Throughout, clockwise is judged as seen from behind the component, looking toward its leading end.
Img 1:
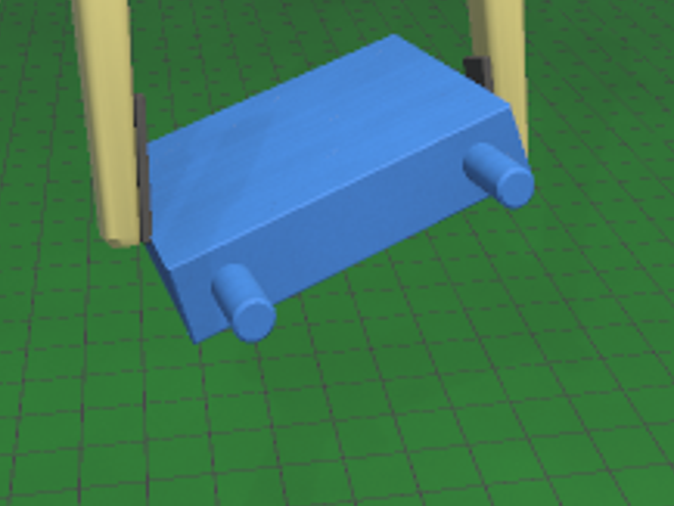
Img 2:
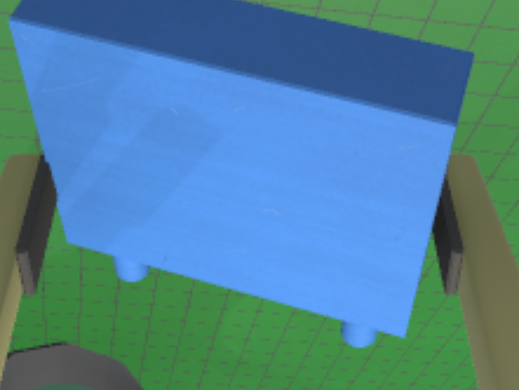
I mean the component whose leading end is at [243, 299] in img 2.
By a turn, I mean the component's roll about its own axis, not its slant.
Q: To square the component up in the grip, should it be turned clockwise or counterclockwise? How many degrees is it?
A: counterclockwise, 18°
